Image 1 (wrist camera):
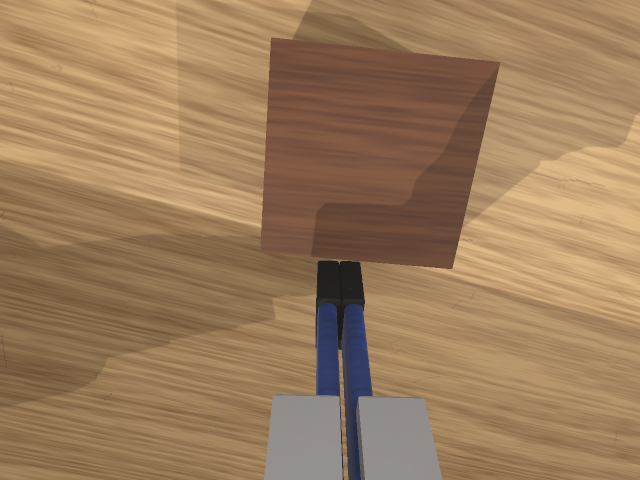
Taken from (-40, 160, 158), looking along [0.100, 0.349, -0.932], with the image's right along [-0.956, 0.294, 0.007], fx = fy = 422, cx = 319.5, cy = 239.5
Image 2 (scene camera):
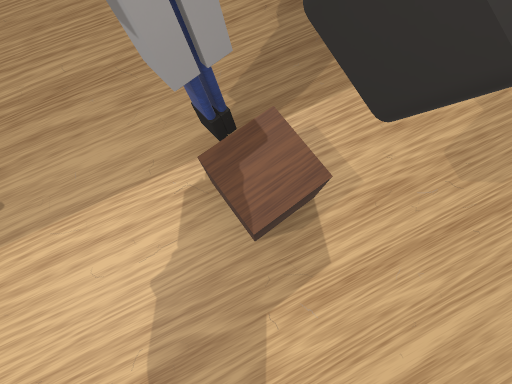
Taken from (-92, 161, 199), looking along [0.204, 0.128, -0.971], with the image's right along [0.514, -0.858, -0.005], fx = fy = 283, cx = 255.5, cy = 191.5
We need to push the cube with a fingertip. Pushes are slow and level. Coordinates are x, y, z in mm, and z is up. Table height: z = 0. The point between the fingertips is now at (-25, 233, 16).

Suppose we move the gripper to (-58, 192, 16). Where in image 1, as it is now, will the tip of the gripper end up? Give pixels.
(396, 156)

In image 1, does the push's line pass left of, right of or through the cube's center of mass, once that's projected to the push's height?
Right of it

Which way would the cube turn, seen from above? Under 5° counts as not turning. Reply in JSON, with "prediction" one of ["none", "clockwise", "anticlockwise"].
{"prediction": "anticlockwise"}
